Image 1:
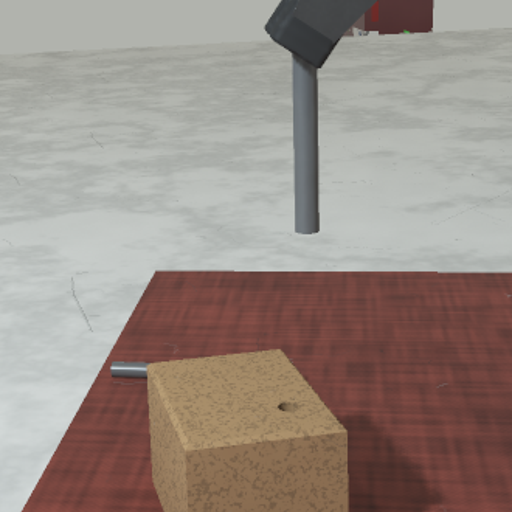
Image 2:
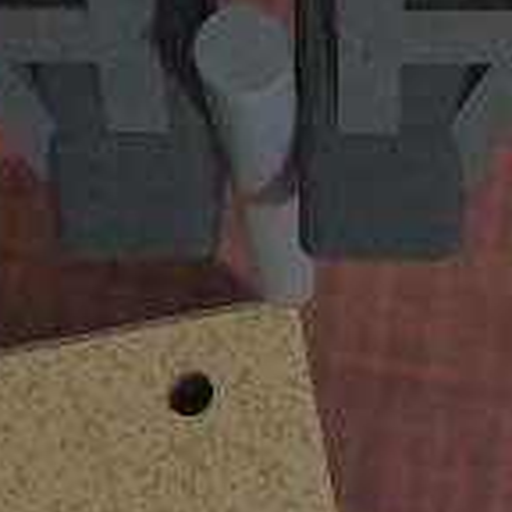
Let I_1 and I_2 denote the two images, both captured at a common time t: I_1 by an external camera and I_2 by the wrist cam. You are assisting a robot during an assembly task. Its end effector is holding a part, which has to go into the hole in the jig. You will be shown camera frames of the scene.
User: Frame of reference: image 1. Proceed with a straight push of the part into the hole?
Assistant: Not yet. Move the part 0.0042 m left and 0.0112 m away from the camera. Then slide it straight in.
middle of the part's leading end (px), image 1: (307, 231)
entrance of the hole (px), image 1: (289, 406)
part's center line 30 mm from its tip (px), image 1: (304, 75)
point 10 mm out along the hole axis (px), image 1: (288, 362)
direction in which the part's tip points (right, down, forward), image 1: [0.05, 0.97, 0.24]
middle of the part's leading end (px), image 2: (286, 281)
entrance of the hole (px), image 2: (189, 392)
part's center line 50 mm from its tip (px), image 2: (248, 85)
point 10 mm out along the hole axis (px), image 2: (180, 378)
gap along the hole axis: 0.0415 m
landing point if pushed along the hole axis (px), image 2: (301, 362)
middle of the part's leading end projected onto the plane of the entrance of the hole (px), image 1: (310, 429)
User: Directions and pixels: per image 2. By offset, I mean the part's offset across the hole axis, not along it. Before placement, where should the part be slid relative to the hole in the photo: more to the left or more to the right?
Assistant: It should be slid more to the left.
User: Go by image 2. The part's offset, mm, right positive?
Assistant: 11.5 mm
